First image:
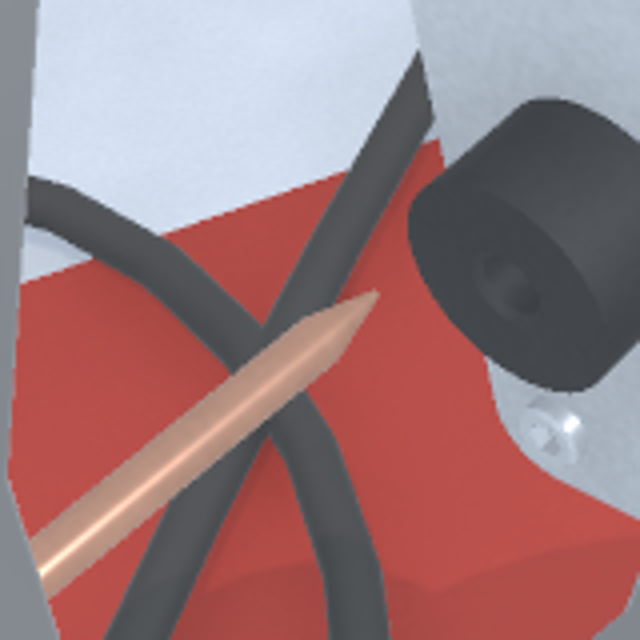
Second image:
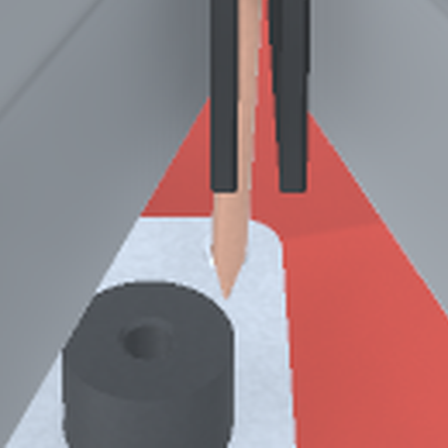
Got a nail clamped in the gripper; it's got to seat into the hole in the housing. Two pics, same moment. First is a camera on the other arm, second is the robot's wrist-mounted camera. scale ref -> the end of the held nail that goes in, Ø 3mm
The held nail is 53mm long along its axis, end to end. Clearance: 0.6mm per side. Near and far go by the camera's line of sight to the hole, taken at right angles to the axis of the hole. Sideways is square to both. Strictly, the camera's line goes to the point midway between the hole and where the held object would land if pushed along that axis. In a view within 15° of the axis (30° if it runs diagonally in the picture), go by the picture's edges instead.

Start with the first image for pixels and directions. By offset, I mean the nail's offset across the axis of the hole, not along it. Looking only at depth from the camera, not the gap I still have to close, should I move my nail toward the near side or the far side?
Toward the near side.
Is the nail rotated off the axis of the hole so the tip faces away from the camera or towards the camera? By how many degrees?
1° towards
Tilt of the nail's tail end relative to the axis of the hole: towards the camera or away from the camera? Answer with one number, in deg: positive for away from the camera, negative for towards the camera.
1
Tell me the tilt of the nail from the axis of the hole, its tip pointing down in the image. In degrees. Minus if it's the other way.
2
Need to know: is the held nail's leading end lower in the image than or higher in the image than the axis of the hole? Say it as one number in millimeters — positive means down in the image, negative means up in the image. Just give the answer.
-4.6
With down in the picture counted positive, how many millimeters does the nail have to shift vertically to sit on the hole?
4.6 mm
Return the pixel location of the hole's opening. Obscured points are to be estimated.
(506, 289)
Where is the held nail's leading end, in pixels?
(376, 293)
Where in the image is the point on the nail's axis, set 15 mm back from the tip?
(174, 458)
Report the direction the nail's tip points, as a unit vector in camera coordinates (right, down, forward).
[0.60, -0.55, 0.57]
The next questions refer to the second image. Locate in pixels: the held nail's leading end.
(226, 297)
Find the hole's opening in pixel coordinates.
(148, 337)
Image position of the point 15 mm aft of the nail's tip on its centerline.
(235, 138)
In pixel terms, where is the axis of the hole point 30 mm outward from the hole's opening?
(147, 13)
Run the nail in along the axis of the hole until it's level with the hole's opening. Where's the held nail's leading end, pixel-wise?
(225, 334)
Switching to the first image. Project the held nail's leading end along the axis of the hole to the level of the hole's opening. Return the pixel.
(420, 254)
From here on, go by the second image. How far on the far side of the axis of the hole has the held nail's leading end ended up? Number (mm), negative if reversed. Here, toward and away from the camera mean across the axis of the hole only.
0.4
